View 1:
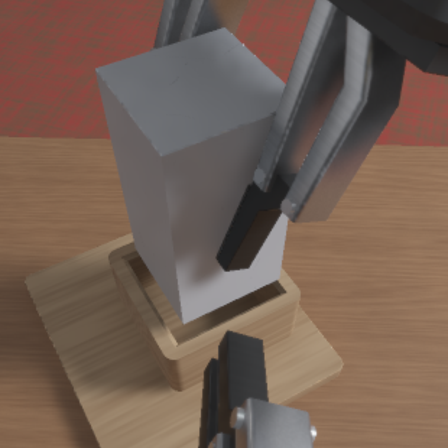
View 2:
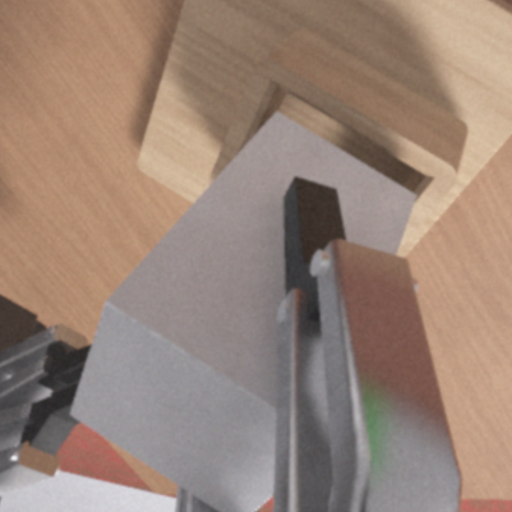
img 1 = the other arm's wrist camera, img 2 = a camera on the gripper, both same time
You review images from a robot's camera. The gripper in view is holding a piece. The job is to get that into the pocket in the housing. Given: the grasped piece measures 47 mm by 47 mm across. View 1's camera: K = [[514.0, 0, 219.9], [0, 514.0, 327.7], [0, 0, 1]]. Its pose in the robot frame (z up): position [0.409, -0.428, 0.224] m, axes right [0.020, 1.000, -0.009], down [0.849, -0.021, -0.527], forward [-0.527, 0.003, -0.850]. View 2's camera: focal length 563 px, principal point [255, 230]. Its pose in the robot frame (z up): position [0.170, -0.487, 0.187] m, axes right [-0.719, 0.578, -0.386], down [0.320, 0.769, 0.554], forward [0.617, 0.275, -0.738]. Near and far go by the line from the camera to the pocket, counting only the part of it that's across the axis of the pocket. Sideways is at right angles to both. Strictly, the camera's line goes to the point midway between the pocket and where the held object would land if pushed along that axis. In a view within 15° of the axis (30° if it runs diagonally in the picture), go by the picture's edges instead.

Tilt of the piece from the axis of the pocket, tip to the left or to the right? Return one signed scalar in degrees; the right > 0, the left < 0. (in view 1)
0
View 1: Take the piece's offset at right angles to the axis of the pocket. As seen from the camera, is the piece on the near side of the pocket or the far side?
far
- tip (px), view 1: [205, 263]
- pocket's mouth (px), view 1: [202, 274]
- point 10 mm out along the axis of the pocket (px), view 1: [201, 260]
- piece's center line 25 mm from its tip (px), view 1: [203, 224]
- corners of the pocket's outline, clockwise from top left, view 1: [126, 258], [223, 217], [281, 291], [177, 341]
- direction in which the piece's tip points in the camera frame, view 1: [0.01, 0.53, 0.85]
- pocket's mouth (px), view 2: [312, 194]
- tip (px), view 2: [312, 207]
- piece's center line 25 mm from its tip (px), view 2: [284, 253]
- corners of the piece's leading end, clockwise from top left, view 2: [277, 110], [417, 194], [341, 289], [225, 218]
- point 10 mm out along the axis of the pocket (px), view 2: [302, 210]
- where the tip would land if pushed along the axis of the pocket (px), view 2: [318, 197]
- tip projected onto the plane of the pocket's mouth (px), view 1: [206, 272]
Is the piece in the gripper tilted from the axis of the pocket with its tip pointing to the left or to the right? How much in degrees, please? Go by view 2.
0 deg
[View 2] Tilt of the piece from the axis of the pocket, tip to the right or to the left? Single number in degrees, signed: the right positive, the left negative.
0
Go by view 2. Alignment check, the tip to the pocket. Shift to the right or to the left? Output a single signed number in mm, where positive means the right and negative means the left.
-2.3
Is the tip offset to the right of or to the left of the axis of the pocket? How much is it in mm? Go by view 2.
right, 2.3 mm
